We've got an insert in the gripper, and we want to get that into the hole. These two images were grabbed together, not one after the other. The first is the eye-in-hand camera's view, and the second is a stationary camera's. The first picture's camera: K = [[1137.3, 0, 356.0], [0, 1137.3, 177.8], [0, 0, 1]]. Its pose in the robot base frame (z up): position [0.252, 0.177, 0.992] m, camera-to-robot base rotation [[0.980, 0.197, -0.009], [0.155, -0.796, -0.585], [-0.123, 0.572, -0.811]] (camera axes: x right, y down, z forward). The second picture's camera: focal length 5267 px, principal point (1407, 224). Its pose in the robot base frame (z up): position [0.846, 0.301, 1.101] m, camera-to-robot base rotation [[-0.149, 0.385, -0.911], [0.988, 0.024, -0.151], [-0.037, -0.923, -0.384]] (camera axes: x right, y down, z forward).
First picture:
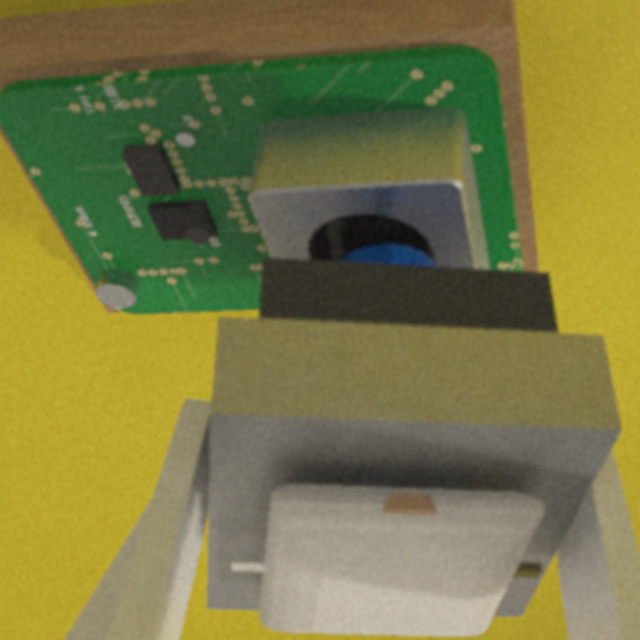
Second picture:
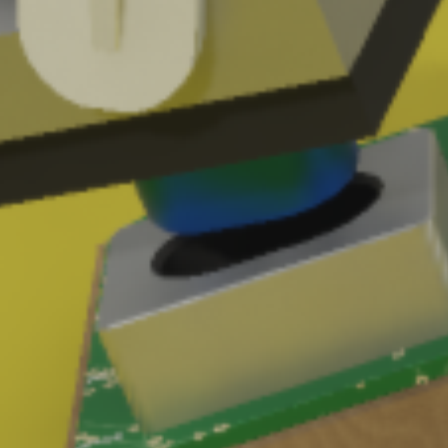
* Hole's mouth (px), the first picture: (375, 273)
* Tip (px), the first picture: (380, 297)
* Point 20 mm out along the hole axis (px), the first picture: (366, 378)
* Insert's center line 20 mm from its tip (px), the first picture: (384, 406)
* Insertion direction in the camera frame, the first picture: [0.08, -0.75, 0.65]
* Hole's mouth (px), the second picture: (267, 224)
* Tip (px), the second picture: (256, 189)
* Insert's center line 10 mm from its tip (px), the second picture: (228, 122)
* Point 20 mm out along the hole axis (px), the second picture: (210, 85)
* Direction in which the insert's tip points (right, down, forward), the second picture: [0.25, 0.83, 0.49]
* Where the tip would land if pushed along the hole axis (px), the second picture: (271, 227)
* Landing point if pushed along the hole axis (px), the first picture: (382, 270)

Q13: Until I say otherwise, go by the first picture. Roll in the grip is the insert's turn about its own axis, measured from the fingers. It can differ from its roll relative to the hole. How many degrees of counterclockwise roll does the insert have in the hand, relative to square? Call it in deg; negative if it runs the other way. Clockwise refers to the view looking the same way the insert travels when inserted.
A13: -2

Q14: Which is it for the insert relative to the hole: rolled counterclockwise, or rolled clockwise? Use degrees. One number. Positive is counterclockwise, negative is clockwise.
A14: -16

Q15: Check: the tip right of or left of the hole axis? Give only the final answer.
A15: Right

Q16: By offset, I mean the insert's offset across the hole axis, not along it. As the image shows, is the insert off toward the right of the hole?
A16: Yes

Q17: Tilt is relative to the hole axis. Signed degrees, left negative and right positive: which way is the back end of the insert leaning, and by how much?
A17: +5°

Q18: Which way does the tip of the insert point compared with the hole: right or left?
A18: Left

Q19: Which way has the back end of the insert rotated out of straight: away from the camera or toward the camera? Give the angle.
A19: Toward the camera, 2°

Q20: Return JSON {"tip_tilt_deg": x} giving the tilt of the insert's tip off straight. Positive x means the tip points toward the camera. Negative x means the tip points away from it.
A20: {"tip_tilt_deg": -2}

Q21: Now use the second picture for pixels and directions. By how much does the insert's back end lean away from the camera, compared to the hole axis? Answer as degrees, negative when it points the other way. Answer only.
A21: -6
